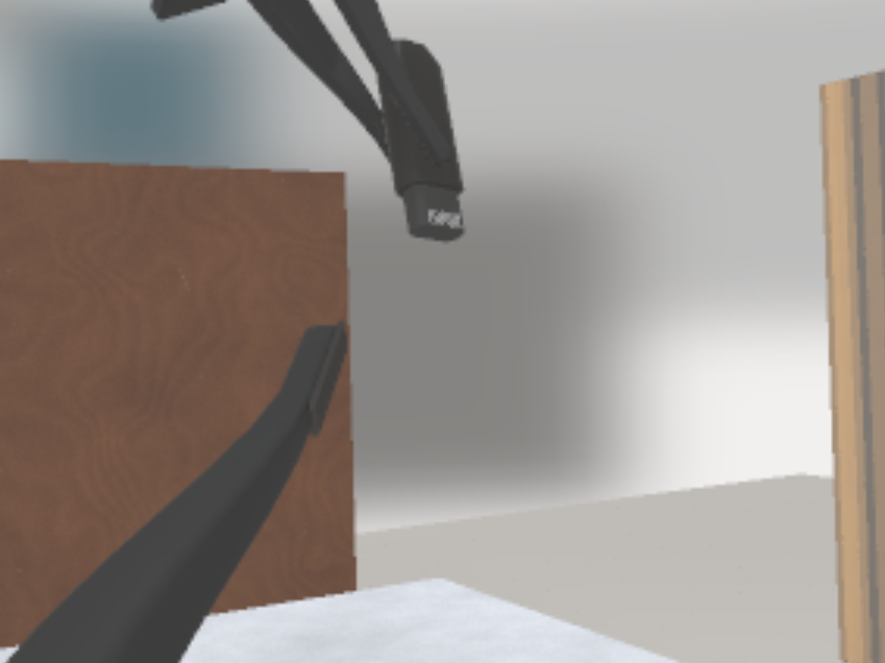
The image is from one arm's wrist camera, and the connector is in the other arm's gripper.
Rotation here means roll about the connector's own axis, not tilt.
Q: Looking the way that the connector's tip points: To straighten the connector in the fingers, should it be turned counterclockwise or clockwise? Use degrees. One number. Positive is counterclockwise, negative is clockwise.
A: -18
